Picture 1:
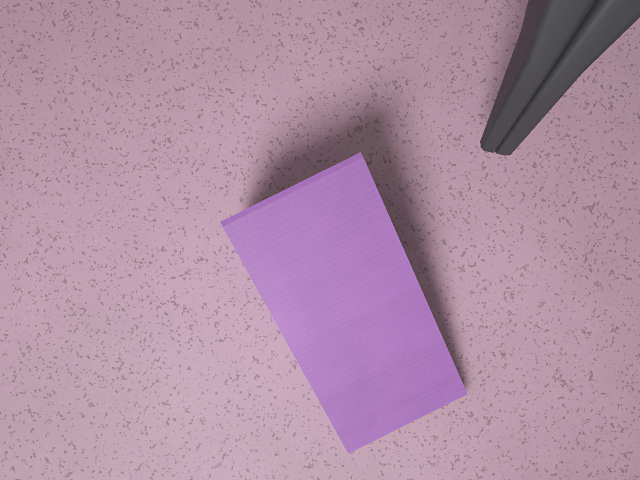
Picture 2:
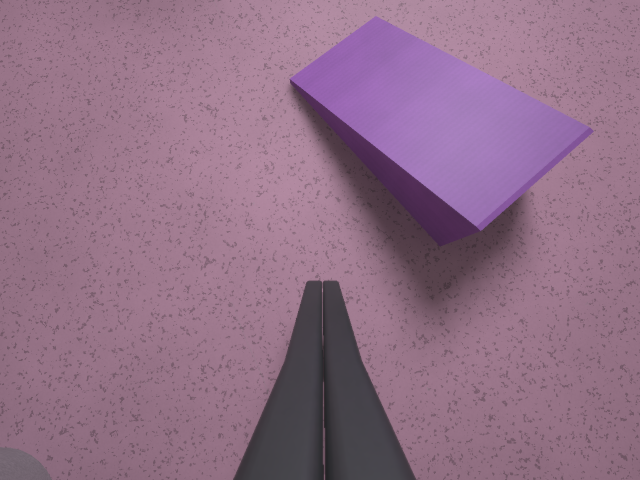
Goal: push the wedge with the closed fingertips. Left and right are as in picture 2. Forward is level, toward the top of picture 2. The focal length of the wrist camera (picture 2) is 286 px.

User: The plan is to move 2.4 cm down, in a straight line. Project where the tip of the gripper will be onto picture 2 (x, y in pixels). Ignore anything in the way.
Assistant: (322, 286)

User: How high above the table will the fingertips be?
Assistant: -0.9 cm

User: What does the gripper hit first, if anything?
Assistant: The table
